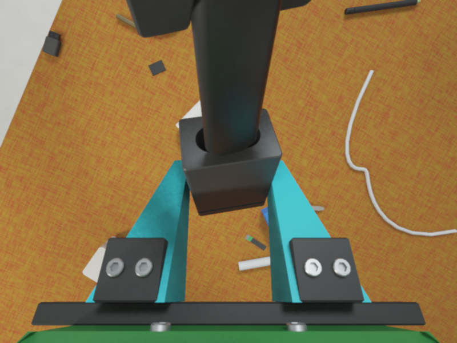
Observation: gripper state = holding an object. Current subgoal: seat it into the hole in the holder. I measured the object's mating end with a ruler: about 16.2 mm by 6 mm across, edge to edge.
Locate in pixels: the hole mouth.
[228, 136]

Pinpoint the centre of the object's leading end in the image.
[230, 149]

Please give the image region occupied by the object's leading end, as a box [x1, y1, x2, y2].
[216, 142, 245, 156]

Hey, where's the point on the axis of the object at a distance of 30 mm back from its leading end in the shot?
[234, 59]

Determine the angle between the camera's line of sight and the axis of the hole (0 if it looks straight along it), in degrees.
39 degrees

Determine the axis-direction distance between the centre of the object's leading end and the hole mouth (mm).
0 mm

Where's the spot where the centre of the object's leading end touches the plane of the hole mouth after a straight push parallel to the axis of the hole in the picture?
[230, 149]

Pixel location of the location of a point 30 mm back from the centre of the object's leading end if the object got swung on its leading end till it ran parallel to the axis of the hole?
[231, 62]

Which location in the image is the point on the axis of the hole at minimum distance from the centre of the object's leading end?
[228, 135]

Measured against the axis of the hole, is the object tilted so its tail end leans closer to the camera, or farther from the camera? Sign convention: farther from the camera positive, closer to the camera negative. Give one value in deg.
+2

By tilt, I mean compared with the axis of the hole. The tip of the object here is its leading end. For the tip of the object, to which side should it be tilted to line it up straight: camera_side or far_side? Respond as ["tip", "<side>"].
["tip", "far_side"]

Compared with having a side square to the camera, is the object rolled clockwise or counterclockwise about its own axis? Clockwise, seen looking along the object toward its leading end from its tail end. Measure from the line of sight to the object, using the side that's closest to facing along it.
Counterclockwise

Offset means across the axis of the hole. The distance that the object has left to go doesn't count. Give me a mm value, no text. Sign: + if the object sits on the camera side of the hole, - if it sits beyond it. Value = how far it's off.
5

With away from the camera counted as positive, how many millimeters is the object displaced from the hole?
-5 mm

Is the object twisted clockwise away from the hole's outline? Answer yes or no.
No

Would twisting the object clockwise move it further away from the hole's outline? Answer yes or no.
No

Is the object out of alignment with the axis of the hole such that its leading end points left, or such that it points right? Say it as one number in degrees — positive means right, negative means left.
-1

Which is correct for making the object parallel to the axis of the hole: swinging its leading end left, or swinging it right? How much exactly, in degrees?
Right, 1 degree
